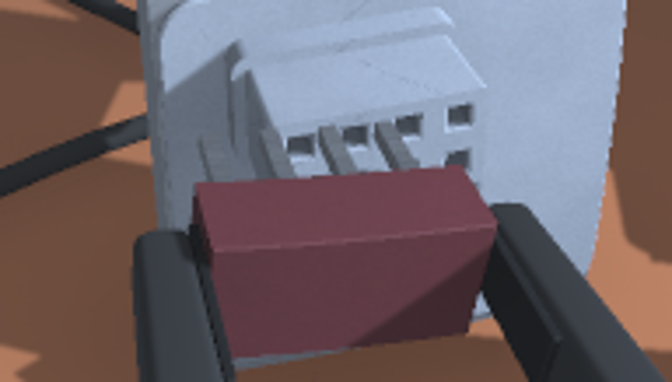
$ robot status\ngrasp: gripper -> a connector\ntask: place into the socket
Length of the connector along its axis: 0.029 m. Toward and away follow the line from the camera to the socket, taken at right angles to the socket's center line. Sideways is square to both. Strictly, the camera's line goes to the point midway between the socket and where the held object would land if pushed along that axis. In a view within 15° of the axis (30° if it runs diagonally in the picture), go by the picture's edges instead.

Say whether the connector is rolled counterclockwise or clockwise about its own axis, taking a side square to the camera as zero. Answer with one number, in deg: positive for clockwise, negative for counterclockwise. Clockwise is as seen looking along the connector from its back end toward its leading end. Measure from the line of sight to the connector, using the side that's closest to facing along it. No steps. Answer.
24.5

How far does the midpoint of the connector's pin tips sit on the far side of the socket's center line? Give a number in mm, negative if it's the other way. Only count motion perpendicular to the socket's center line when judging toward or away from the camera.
-11

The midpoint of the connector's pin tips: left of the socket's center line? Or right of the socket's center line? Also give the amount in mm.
left, 11 mm

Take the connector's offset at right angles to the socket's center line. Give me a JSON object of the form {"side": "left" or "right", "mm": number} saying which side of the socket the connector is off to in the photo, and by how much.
{"side": "left", "mm": 11}

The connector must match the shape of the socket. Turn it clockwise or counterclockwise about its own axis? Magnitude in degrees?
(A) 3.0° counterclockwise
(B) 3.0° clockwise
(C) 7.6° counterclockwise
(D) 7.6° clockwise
C

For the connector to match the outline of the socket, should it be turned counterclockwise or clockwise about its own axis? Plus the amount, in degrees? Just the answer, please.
counterclockwise, 7.6°
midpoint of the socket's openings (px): [380, 156]
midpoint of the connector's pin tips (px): [293, 159]
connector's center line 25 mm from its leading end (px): [341, 276]
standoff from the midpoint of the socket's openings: 6 mm
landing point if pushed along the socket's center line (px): [283, 134]
